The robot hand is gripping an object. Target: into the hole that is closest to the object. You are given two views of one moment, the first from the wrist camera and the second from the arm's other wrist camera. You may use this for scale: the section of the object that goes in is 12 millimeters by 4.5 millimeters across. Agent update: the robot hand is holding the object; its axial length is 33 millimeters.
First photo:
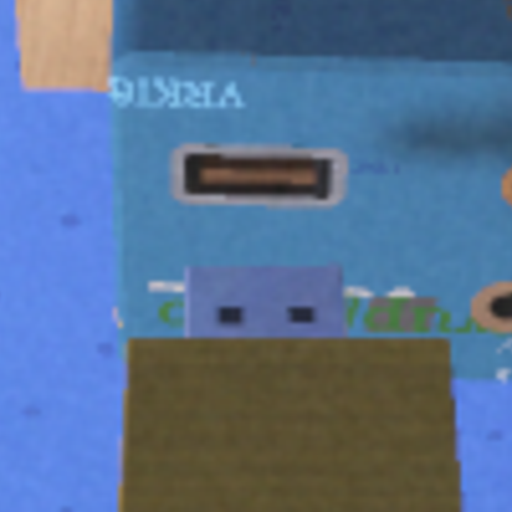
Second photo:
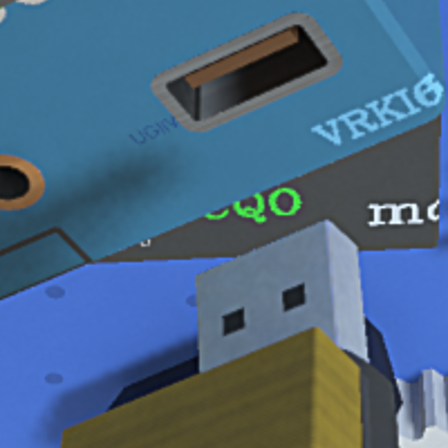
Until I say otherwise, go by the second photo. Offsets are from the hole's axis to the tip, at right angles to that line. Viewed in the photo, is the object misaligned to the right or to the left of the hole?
Right
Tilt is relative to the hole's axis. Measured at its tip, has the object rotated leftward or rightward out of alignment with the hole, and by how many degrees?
Leftward, 3°
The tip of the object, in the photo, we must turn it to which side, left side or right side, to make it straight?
right
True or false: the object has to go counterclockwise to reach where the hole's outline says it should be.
False.
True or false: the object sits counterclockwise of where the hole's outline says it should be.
True.
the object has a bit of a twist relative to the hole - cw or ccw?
ccw
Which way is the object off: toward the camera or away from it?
Away from the camera, 4.1 mm.
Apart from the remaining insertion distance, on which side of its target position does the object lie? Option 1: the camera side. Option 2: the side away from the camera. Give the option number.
2
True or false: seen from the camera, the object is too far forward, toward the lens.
False
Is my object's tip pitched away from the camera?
No.
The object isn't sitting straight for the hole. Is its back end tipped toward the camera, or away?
Away
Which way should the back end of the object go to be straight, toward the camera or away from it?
Toward the camera, by 7°.
